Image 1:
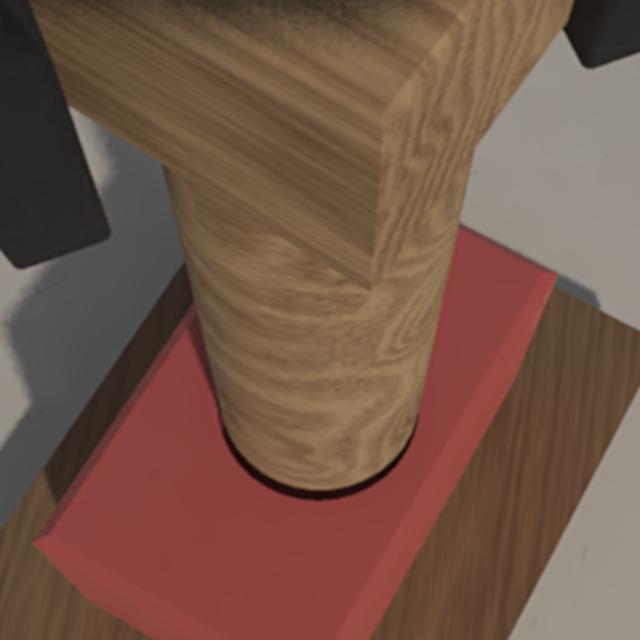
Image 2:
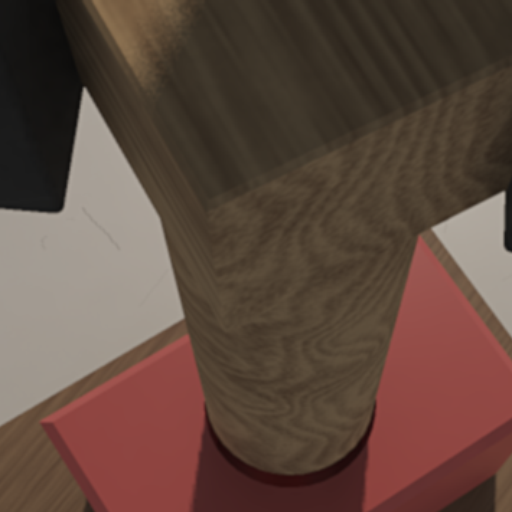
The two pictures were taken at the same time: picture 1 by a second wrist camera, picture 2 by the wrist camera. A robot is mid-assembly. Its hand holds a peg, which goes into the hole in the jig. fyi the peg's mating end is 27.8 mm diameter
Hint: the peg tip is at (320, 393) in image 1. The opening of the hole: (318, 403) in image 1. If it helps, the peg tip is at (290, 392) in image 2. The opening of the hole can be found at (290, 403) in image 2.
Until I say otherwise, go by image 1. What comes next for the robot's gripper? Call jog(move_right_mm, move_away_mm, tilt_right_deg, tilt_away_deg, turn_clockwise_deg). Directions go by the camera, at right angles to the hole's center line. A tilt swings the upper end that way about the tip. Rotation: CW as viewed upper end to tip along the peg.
jog(-0.2, 0.3, 0, 0, 0)
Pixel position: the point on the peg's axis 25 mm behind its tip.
(319, 326)
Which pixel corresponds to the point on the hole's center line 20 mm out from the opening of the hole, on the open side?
(317, 353)
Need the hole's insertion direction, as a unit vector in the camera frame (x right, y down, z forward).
[-0.04, 0.33, 0.94]
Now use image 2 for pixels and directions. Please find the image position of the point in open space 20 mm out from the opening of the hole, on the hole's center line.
(290, 366)
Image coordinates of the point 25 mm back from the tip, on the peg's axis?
(290, 340)
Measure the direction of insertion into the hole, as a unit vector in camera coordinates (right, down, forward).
[-0.05, 0.26, 0.96]
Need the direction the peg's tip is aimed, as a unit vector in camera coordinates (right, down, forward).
[-0.05, 0.26, 0.96]
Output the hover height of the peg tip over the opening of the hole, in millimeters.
5.2
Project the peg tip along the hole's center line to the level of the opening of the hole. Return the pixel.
(290, 401)
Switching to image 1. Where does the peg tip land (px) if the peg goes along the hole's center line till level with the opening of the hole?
(320, 405)
